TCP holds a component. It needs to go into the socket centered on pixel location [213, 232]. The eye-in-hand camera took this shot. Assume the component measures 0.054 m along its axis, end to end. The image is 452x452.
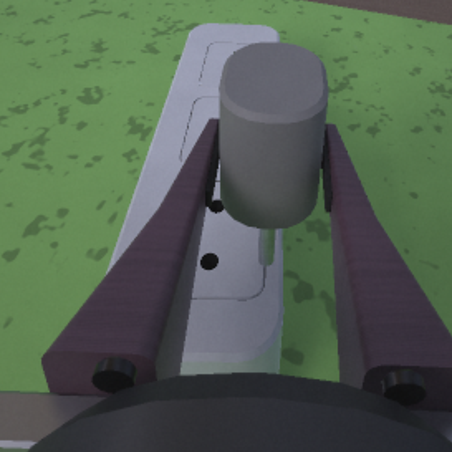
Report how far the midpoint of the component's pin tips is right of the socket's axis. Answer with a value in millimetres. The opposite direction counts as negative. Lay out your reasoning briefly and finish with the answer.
Tip at (267, 228), socket at (213, 232)
Gap along the axis ≈ 9.5 mm
Pushed straight in, it lands at (266, 250)
Its miss has a component of 53.2 px right
Scale that way ≈ 3.32 px/mm
Offset = 53.2 / 3.32 = 16.0 mm
Final answer: 16.0
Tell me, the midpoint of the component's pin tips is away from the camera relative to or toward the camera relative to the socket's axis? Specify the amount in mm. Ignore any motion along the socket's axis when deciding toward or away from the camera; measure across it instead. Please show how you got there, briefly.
Tip at (267, 228), socket at (213, 232)
Gap along the axis ≈ 9.5 mm
Pushed straight in, it lands at (266, 250)
Its miss has a component of 20.5 px toward the camera
Scale that way ≈ 3.0 px/mm
Offset = 20.5 / 3.0 = 6.8 mm
Final answer: 6.8 mm toward
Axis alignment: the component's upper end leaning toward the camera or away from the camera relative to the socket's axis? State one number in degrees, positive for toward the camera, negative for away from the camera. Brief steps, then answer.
If it were straight, the component would be seen about 39° from end-on
It's seen about 38° from end-on
Its upper end leans 39 - 38 = 1° toward the camera, so its tip points away from the camera
Final answer: 1
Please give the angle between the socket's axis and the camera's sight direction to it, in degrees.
39
